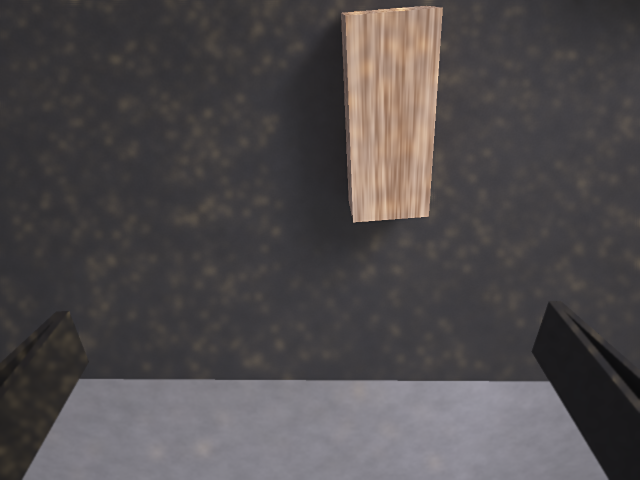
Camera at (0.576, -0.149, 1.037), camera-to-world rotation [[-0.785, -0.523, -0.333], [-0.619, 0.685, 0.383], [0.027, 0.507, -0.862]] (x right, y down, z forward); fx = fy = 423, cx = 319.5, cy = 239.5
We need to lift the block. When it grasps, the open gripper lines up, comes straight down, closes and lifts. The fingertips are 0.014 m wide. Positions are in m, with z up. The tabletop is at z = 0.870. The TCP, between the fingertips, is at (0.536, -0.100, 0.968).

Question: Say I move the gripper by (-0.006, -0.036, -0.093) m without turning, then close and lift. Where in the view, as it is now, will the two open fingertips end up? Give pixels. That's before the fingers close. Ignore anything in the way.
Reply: (249, 111) and (511, 109)

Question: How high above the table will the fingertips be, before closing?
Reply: 0.005 m

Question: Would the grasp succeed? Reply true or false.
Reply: true

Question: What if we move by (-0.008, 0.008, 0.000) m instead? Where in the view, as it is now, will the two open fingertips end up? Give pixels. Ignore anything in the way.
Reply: (101, 374) and (534, 364)

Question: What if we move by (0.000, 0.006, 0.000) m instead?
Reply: (70, 353) and (519, 343)

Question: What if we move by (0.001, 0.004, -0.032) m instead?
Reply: (123, 264) and (473, 258)

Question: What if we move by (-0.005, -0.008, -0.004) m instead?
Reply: (122, 314) and (572, 304)
